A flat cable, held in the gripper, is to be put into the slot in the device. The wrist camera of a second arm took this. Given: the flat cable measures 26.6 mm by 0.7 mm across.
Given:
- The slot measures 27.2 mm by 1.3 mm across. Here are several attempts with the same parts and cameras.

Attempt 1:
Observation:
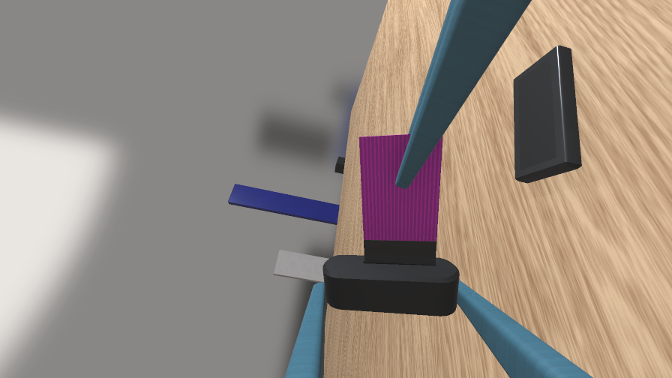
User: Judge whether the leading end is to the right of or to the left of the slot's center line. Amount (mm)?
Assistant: 0 mm

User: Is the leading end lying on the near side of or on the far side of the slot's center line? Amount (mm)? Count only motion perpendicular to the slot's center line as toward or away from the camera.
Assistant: 0 mm

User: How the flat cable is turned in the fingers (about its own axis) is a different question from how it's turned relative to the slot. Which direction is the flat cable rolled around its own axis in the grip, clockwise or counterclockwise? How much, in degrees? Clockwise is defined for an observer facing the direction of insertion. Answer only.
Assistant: 0°

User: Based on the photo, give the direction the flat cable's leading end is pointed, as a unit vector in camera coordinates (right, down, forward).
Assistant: [0.07, 0.95, 0.32]

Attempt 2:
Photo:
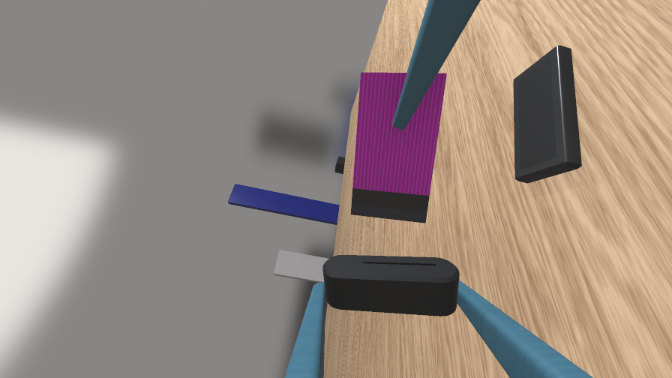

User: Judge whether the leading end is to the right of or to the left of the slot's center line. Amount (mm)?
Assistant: 4 mm left

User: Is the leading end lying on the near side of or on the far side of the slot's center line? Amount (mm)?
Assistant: 1 mm to the near side

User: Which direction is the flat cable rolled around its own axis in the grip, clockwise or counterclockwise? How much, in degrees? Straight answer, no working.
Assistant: 0°

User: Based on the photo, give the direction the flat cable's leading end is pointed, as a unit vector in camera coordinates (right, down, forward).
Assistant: [-0.05, 0.97, 0.23]

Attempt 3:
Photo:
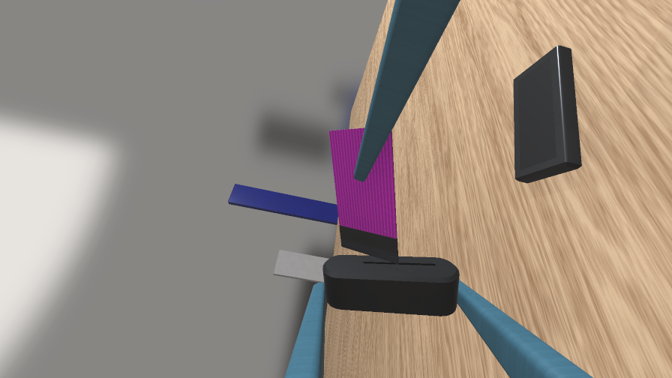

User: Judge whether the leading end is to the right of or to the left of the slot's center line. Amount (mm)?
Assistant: 12 mm left

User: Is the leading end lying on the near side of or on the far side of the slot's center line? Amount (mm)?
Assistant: 1 mm to the far side

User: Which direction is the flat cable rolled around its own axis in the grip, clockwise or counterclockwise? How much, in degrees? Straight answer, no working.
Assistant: 28° clockwise

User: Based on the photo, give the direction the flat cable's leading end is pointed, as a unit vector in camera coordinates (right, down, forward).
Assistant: [0.11, 0.96, 0.25]

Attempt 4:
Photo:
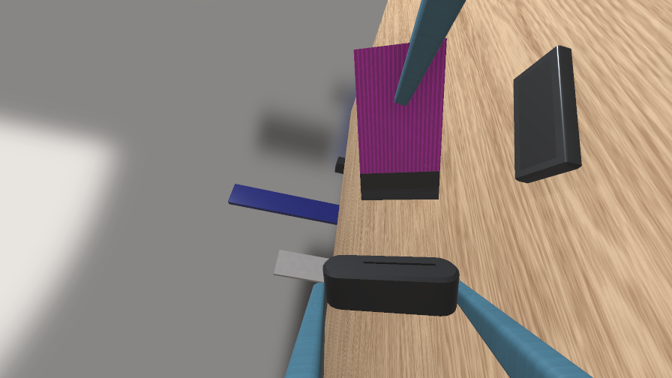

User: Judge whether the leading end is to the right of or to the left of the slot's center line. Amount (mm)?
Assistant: 0 mm

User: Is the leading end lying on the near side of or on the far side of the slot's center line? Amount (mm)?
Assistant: 0 mm

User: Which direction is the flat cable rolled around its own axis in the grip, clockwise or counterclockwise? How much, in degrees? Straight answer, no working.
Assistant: 0°

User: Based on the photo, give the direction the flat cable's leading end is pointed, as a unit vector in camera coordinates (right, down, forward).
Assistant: [0.08, 0.95, 0.32]

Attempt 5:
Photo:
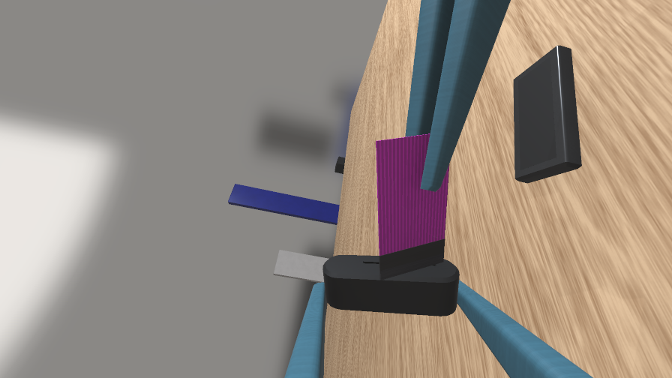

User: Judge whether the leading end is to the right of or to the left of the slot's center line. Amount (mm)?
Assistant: 5 mm right

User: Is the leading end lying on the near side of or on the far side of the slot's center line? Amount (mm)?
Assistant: 4 mm to the near side

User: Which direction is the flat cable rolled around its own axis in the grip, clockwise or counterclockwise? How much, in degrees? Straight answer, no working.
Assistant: 18° clockwise

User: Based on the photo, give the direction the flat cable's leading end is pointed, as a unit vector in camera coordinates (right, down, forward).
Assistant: [0.08, 0.95, 0.32]

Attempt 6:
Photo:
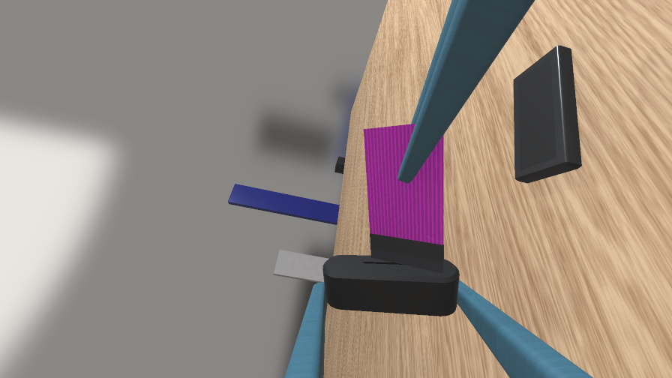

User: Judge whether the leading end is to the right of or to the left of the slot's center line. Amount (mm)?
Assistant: 2 mm right

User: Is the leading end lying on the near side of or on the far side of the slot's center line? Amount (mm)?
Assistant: 6 mm to the near side

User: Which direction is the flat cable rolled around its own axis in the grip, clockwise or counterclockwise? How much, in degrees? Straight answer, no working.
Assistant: 25° clockwise

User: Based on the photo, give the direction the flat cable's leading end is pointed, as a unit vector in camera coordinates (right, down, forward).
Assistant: [0.08, 0.98, 0.19]
